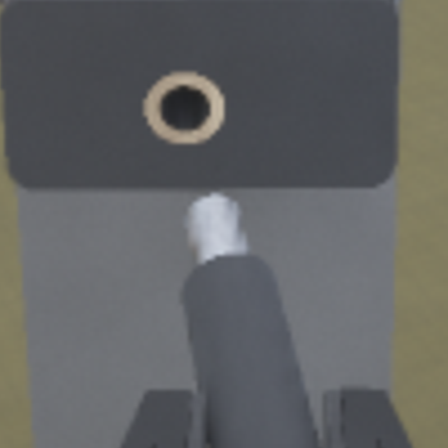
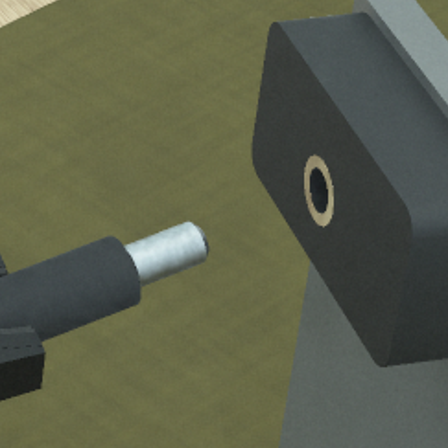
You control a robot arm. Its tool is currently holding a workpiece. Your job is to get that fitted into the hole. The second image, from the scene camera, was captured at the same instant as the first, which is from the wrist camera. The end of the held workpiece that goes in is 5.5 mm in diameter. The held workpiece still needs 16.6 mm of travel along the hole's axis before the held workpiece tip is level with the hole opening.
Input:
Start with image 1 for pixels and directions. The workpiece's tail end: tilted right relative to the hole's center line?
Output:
yes

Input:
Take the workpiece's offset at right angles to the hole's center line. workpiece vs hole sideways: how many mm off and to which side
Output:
4 mm, right

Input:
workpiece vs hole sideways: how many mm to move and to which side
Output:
4 mm, left

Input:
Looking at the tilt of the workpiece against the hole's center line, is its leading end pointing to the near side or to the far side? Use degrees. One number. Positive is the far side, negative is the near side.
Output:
-7.5

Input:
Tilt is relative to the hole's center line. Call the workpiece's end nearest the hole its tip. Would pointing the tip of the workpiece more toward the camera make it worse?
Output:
Yes

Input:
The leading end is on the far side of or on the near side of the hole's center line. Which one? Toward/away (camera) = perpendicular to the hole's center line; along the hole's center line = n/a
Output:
far side

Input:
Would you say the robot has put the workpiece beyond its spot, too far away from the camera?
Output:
Yes

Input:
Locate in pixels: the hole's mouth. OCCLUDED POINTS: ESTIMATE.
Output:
(185, 108)

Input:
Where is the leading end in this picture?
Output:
(211, 211)

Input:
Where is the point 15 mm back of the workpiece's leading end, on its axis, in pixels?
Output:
(236, 321)

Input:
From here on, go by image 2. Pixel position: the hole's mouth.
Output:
(318, 190)

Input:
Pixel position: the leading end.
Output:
(201, 240)

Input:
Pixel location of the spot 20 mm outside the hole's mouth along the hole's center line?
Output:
(167, 209)

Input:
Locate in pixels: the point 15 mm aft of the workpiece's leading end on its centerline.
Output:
(93, 281)

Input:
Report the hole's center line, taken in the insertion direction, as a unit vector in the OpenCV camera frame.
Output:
[0.98, -0.11, 0.16]

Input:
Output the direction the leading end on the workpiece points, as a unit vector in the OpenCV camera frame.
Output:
[0.92, -0.33, 0.22]

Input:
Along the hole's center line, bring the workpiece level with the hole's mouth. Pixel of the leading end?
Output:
(327, 224)

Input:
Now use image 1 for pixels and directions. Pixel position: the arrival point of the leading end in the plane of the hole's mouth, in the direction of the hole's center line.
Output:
(216, 129)

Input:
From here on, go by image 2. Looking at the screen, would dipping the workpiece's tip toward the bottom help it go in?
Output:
Yes

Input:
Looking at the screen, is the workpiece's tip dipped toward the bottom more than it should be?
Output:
No

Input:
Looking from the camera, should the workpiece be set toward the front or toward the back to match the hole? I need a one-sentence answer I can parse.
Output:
It should be set toward the back.
